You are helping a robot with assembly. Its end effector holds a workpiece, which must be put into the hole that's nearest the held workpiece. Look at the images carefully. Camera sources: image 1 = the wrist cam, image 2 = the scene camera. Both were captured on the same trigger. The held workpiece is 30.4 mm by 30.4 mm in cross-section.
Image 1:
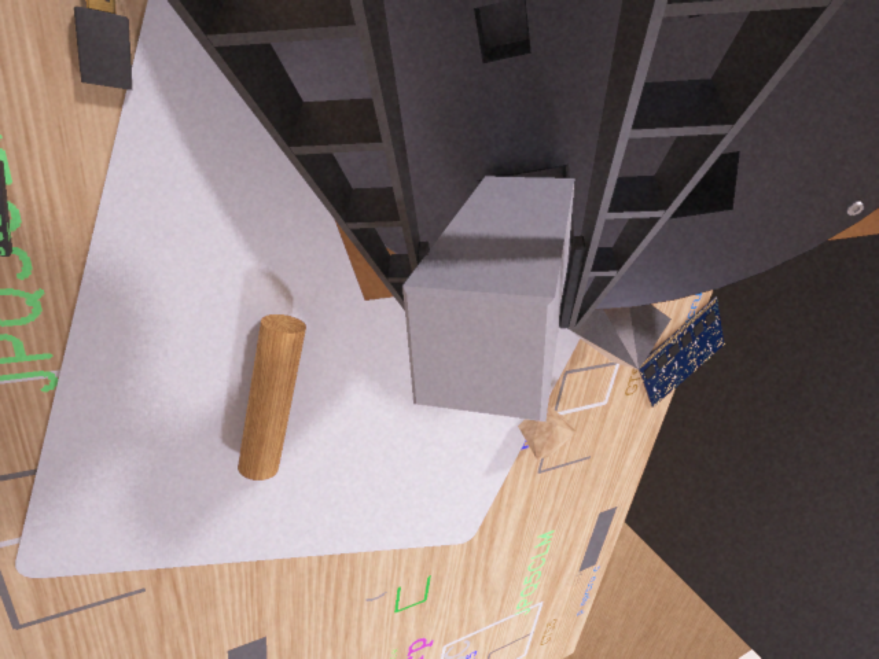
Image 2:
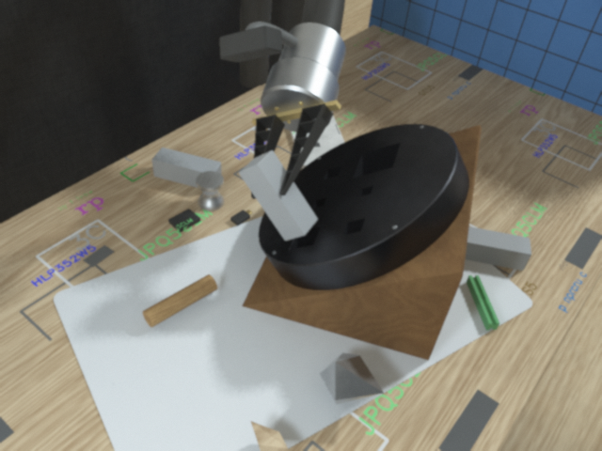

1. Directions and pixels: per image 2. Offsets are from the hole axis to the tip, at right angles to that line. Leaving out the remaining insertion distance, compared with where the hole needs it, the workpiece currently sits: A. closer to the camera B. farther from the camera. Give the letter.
B
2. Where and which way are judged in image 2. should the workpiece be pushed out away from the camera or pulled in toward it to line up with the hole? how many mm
pulled in toward the camera, 2 mm
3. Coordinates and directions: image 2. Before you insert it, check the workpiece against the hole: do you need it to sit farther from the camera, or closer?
Closer
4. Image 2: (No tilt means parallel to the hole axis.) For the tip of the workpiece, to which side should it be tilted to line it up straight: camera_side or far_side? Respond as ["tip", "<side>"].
["tip", "far_side"]
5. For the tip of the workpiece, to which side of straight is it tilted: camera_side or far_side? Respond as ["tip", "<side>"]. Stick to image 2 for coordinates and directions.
["tip", "camera_side"]
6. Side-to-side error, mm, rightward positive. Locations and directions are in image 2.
1 mm
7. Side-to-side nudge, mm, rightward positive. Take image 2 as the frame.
-1 mm
